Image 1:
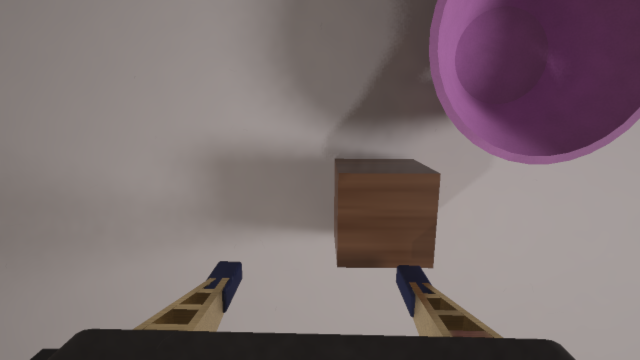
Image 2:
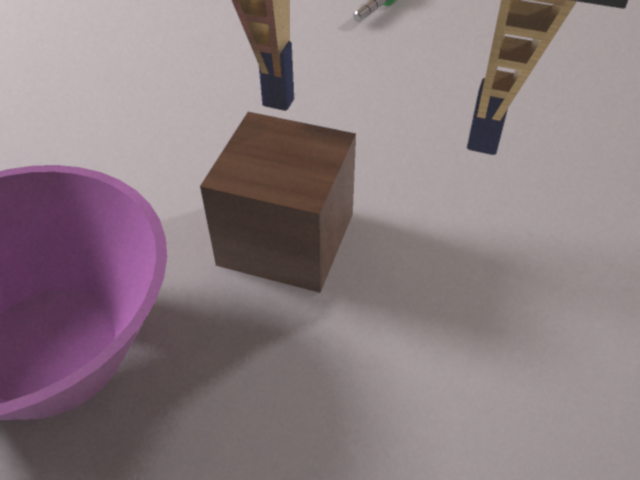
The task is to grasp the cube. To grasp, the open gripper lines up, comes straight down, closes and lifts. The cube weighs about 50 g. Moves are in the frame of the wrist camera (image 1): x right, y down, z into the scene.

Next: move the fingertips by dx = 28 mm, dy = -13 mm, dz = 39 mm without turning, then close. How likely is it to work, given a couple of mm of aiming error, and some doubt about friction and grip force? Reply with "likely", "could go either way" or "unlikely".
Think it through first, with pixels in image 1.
Open fingertips: [309, 227] and [430, 229]
Their height above the table: 11 mm
Way in: clear.
The fingers overlap it by 33 mm from their tips.
Width at the pads: 43 mm
Once gripped, the pads press on it head-on.
Weight: about 50 g
Center of mass: [378, 207], 15 mm horizontally from the middle of where it's gripped
The pads can hold that.
Answer: likely
